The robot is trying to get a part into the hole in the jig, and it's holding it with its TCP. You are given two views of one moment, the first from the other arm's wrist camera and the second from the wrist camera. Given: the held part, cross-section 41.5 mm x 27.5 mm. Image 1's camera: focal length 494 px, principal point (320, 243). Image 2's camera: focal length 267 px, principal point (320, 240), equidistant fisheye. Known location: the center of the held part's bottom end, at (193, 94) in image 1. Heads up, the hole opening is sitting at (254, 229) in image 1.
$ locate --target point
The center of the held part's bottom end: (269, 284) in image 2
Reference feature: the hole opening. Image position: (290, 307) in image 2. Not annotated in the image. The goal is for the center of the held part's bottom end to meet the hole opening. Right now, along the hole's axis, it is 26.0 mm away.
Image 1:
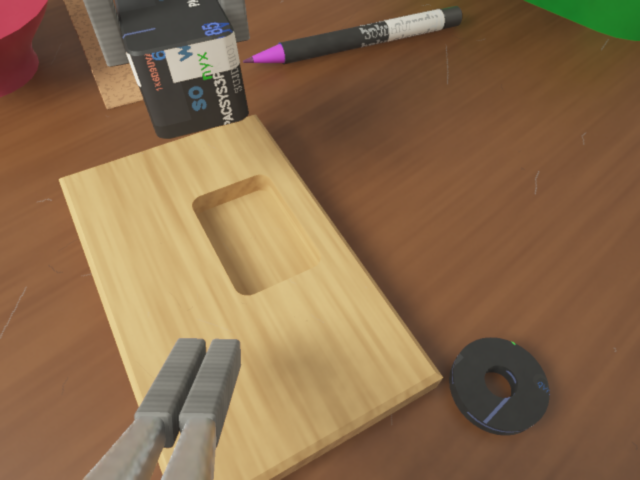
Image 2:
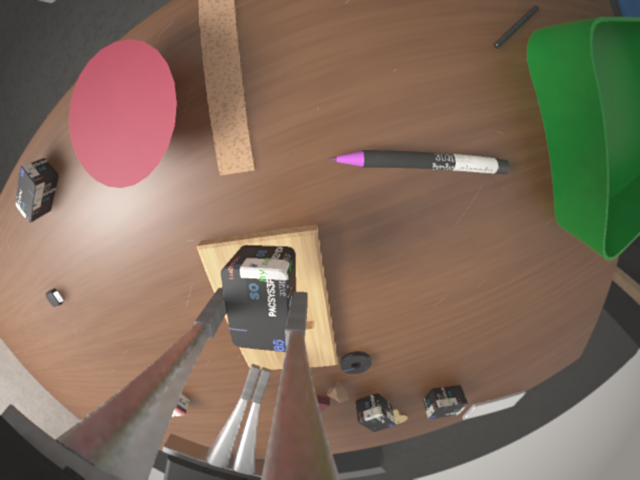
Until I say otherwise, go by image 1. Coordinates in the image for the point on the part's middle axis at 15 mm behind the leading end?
(180, 49)
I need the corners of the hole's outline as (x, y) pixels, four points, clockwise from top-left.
(187, 200), (265, 171), (326, 261), (240, 300)
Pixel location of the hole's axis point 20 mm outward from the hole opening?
(249, 188)
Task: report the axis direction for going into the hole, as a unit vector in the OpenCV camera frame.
[-0.04, 0.57, 0.82]
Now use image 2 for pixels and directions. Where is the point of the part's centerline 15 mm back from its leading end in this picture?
(262, 299)
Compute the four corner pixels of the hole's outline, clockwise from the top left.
(261, 283), (307, 279), (317, 328), (277, 331)
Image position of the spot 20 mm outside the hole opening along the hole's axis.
(288, 329)
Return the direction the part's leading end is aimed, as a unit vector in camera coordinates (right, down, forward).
[0.03, -0.32, 0.95]
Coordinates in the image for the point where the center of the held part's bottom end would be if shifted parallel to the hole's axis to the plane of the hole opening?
(275, 257)
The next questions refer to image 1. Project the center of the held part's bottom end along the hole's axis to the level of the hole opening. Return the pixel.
(205, 154)
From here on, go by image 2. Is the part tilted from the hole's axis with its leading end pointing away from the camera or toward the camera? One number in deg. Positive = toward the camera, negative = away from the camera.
-7
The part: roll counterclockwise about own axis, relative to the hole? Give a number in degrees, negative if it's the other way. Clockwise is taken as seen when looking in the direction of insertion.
-9
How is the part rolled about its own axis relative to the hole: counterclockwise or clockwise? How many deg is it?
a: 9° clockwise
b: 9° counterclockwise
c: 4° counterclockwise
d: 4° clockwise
a
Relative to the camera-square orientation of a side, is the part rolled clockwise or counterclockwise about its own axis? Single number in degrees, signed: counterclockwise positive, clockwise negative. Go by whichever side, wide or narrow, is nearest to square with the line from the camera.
24
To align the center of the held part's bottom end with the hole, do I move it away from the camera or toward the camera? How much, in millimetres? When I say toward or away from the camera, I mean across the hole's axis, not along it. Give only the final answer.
away, 36 mm
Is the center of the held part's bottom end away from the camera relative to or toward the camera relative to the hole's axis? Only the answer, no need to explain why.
toward
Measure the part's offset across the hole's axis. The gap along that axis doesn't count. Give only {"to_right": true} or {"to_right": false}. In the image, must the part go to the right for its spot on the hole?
{"to_right": true}
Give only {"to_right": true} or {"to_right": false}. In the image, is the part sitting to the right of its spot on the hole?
{"to_right": false}
